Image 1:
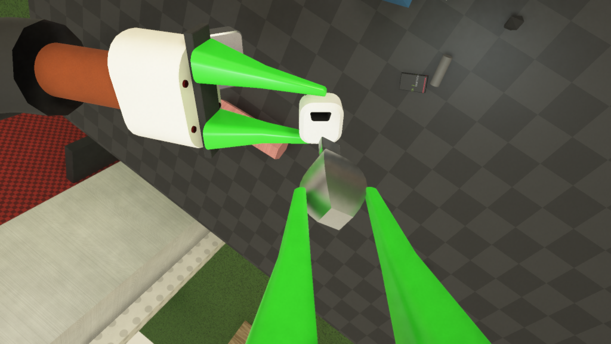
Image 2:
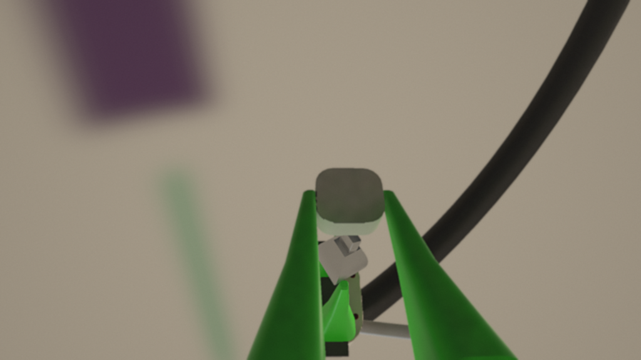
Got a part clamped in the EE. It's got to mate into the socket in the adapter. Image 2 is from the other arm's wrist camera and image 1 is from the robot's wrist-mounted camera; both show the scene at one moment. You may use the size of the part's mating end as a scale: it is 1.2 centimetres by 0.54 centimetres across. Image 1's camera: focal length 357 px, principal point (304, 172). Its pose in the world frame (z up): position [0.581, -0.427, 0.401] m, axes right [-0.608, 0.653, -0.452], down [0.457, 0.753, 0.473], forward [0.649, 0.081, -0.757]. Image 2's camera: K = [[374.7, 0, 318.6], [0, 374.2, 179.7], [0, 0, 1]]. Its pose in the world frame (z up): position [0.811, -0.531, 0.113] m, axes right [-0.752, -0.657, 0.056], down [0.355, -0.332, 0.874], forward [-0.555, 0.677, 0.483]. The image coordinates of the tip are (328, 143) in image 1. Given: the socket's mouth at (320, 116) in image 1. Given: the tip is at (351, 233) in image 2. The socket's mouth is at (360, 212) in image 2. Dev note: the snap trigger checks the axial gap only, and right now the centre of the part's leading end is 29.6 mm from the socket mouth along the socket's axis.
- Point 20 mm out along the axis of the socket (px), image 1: (323, 134)
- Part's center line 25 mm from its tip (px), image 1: (331, 174)
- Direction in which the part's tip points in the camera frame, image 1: [-0.01, -0.68, 0.73]
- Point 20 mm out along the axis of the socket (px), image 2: (354, 229)
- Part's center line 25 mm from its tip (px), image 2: (343, 251)
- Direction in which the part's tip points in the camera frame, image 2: [0.13, -0.55, -0.83]
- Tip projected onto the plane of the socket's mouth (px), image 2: (359, 208)
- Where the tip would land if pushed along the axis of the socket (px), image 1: (323, 116)
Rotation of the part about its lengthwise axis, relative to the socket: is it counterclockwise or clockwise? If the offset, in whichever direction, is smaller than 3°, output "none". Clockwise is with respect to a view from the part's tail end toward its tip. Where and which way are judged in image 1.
Clockwise
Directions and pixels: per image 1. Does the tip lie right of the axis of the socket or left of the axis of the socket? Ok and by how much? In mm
1.9 mm right
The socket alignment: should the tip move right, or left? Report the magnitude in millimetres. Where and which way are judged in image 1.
1.9 mm left
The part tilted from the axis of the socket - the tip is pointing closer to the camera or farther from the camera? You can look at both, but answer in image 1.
Closer
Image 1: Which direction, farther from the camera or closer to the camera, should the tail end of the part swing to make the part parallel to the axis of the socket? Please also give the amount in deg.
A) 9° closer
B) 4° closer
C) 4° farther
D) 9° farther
B
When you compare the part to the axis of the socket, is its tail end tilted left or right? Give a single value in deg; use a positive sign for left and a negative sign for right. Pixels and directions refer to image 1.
2
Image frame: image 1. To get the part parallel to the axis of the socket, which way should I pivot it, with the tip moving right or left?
Left
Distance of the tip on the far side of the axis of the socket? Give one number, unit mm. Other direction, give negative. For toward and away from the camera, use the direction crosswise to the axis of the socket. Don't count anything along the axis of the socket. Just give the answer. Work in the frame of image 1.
0.5
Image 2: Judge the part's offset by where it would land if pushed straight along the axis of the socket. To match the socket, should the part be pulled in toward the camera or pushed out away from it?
Pulled in
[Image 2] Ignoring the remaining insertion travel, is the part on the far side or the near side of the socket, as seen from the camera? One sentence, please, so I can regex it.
It is on the far side.
